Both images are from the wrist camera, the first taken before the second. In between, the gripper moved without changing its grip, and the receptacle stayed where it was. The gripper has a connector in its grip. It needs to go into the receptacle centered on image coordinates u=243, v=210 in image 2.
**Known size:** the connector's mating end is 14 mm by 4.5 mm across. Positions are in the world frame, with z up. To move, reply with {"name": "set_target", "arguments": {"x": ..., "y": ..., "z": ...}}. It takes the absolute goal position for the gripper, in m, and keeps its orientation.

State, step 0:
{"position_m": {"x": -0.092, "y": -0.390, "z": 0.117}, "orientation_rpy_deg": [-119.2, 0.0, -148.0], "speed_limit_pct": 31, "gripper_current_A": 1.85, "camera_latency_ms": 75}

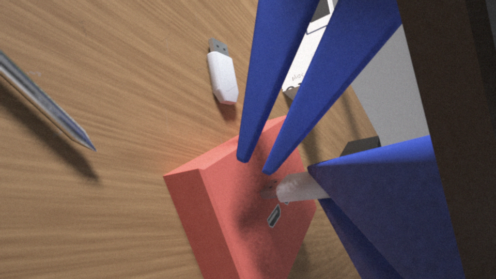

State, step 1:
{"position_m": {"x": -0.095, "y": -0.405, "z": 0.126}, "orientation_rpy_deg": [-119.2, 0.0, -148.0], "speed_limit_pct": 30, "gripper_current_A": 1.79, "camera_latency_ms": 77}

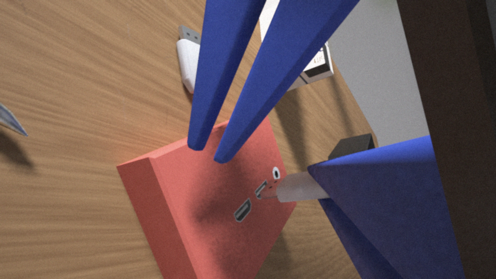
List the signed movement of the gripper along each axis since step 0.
{"x": -0.003, "y": -0.015, "z": 0.009}
